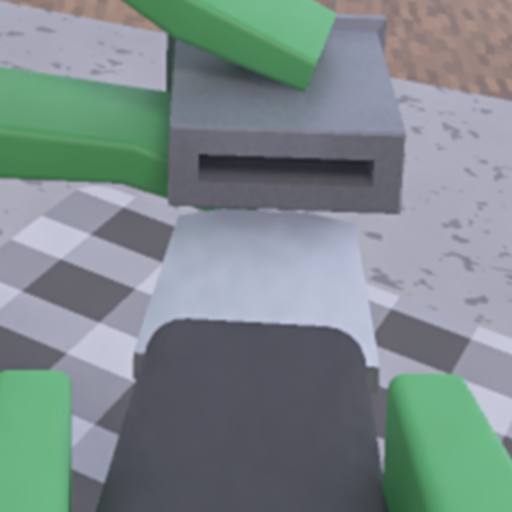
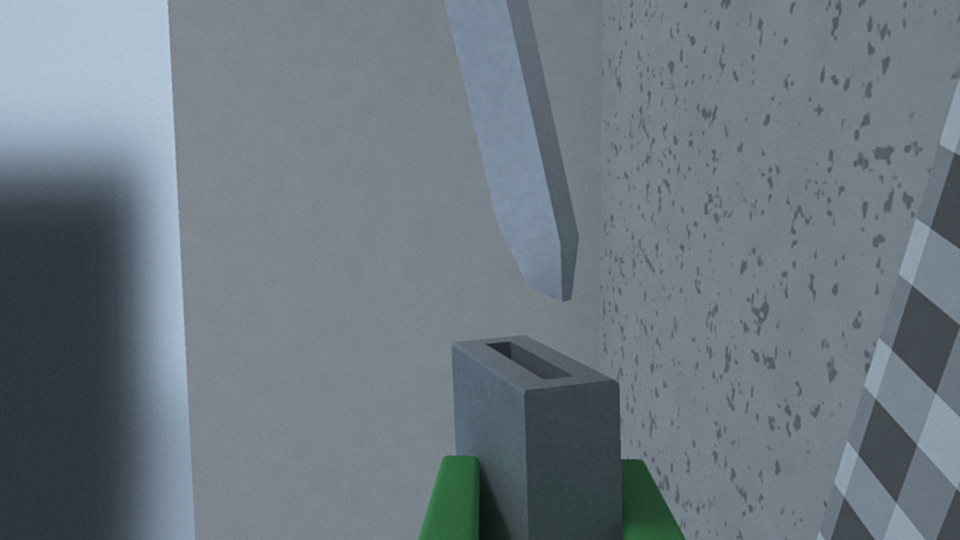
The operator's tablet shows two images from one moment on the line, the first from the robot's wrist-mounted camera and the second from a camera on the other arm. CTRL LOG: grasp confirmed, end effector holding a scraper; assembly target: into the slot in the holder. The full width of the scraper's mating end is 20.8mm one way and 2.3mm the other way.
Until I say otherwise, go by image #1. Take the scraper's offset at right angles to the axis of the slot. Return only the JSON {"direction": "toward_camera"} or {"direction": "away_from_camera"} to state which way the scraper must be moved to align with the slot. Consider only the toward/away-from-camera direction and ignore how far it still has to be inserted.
{"direction": "toward_camera"}
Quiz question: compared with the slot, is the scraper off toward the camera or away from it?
Away from it
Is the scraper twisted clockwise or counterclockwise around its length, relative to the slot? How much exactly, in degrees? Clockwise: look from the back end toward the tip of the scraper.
0°
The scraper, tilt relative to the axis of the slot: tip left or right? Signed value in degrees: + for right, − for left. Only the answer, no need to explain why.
1
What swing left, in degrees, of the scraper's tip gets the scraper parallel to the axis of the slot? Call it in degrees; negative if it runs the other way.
1
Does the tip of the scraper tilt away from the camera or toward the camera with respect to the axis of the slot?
away
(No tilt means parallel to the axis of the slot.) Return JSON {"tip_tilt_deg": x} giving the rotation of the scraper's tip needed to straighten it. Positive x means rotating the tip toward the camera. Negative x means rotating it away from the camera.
{"tip_tilt_deg": 13}
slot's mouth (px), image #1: x=285, y=170
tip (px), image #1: x=267, y=215
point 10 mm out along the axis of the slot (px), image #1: x=288, y=203
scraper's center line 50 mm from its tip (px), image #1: x=258, y=323
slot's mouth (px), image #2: x=525, y=358
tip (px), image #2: x=548, y=292
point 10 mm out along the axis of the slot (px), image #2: x=522, y=279
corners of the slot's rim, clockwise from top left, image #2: x=484, y=343, x=510, y=341, x=574, y=376, x=543, y=379
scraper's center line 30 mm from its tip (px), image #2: x=492, y=47
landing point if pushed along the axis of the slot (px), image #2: x=550, y=360
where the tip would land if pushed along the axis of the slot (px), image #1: x=265, y=187
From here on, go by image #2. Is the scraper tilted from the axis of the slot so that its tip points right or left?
right
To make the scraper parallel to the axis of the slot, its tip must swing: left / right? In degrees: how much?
left, 11°
